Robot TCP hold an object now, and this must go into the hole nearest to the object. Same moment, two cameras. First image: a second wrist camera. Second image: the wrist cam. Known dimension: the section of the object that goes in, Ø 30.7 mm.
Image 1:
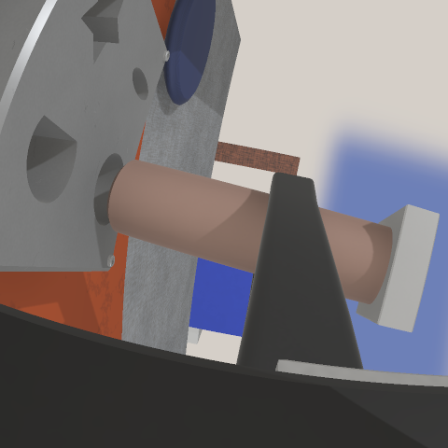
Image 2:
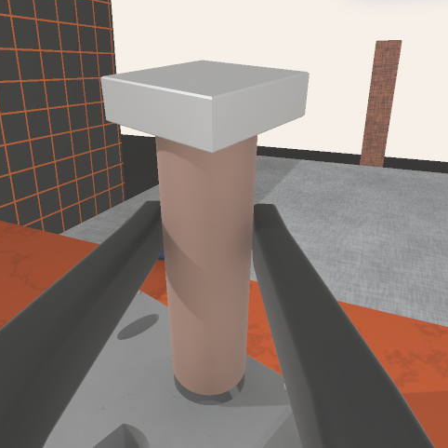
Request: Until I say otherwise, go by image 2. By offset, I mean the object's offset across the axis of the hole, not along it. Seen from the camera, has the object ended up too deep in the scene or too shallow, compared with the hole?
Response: Too shallow
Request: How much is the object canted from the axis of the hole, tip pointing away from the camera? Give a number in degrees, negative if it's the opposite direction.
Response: 8
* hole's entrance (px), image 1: x=109, y=189
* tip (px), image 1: x=124, y=195
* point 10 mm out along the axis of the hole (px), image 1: x=131, y=193
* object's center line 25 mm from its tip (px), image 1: x=178, y=210
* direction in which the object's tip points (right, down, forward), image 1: [-0.96, -0.26, 0.01]
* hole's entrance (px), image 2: x=209, y=375
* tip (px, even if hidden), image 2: x=209, y=364
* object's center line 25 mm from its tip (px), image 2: x=208, y=321
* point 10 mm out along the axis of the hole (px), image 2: x=209, y=356
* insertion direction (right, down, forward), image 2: [0.00, 0.95, 0.32]
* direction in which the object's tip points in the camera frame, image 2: [0.01, 0.89, 0.46]
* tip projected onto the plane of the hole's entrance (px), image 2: x=209, y=379
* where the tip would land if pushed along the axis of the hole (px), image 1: x=107, y=192
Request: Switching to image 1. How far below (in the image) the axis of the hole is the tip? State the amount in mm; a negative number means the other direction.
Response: 1.2
